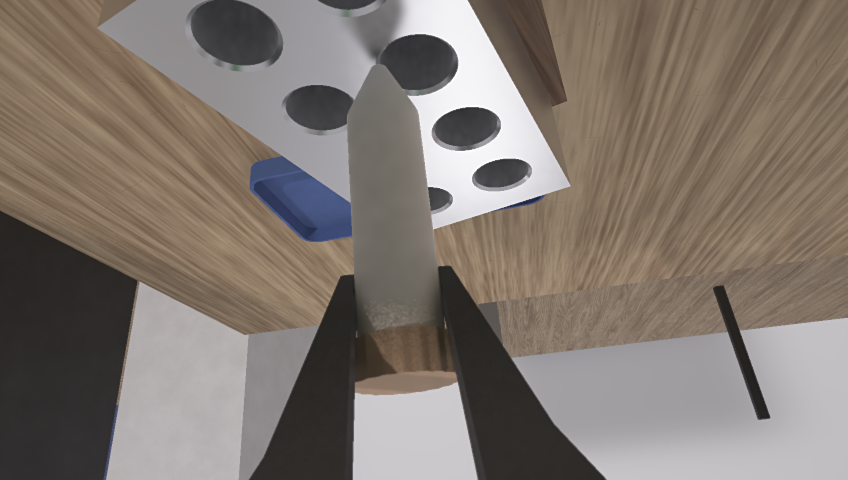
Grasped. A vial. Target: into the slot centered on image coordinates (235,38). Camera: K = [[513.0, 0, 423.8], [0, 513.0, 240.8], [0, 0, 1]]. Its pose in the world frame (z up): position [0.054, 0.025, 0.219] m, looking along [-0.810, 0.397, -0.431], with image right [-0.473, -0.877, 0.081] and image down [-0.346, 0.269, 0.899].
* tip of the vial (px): (378, 70)
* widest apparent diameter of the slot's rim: 91 px
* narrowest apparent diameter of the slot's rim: 62 px
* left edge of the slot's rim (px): (190, 33)
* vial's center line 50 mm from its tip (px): (392, 231)
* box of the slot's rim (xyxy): [190, 2, 278, 68]
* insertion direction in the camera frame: [-0.08, -0.90, 0.43]
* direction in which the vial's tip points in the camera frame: [-0.10, -0.90, 0.43]
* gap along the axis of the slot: 2.8 mm
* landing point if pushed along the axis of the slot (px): (378, 62)
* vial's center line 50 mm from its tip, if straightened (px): (388, 232)

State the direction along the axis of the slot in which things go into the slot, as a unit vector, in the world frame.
[0.00, 0.00, -1.00]

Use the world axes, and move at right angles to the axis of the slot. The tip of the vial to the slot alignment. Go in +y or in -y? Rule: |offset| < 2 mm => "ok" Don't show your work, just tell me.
+y

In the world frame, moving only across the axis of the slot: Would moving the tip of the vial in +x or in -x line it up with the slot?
+x

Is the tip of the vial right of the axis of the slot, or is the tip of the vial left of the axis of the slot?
right

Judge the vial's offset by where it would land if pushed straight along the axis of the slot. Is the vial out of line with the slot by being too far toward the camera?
No

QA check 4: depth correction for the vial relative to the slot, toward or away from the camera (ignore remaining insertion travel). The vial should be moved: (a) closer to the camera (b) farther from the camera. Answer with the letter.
a

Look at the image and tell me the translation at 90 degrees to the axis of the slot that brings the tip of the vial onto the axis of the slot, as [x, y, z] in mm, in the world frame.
[26.8, 25.9, 0.0]

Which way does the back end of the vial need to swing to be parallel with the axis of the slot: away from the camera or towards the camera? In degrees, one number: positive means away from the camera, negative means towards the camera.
0

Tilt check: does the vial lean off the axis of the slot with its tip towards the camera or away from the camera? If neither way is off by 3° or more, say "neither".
neither

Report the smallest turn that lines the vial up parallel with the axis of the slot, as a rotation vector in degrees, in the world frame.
[-1, 1, 0]
